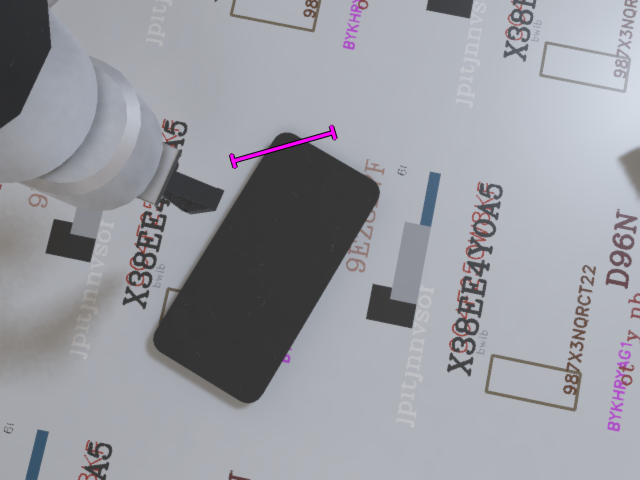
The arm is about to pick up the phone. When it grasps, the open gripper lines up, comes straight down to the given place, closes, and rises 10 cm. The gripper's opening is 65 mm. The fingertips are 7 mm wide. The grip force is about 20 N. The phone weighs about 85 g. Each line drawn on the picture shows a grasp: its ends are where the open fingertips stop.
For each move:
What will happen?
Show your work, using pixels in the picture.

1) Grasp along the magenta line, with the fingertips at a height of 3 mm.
Open fingertips: [233, 161] and [333, 132]
Way in: clear.
The fingers overlap it by 6 mm from their tips.
They only catch its edge, so the first finger pushes it aside.
Answer: A finger catches its edge, and pushes it aside.
